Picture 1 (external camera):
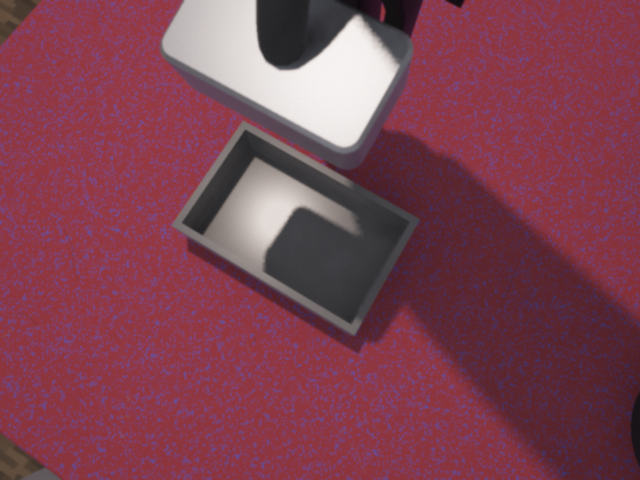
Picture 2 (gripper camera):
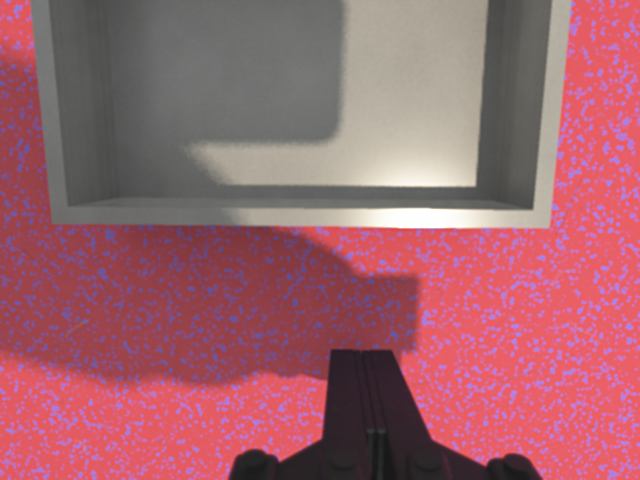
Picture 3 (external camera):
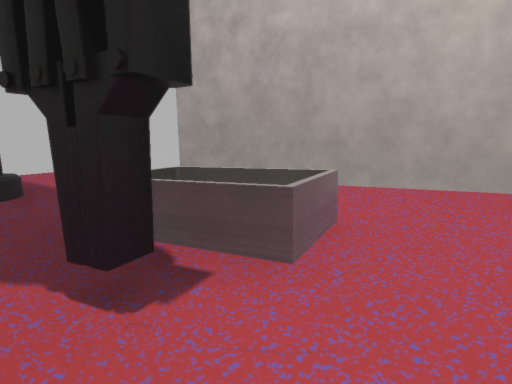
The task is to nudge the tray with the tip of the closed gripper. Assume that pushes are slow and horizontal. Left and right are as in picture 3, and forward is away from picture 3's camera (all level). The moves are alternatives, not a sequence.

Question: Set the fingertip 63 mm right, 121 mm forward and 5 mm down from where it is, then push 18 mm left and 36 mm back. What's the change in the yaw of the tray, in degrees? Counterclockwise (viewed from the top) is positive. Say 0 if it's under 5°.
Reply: -11

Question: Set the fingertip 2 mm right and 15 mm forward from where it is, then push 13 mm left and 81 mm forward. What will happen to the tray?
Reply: It slides, and turns clockwise by about 30° (seen from above).

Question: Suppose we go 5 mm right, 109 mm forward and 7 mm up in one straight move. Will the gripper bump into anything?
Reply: Yes.

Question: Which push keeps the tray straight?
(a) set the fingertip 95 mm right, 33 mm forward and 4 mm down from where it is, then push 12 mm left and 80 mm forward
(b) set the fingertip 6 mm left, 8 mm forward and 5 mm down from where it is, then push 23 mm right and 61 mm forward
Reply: (b)

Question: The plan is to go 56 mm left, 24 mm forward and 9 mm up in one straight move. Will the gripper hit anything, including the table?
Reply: No

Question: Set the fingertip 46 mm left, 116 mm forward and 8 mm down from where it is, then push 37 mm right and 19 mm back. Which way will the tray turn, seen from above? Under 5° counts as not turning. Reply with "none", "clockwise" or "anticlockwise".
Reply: none

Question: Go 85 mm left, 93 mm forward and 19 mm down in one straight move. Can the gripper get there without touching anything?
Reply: No

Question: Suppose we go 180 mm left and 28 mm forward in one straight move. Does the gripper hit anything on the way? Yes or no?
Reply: No

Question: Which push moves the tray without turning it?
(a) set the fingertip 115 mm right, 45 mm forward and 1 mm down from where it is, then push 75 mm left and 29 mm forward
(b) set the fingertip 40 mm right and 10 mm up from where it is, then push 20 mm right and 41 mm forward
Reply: (a)

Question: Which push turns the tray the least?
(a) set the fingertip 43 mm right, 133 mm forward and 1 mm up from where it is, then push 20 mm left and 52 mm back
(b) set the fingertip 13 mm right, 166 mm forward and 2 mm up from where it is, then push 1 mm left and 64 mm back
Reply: (a)

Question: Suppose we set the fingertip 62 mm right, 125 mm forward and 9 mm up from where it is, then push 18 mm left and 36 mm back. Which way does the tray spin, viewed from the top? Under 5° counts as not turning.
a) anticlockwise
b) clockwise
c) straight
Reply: b
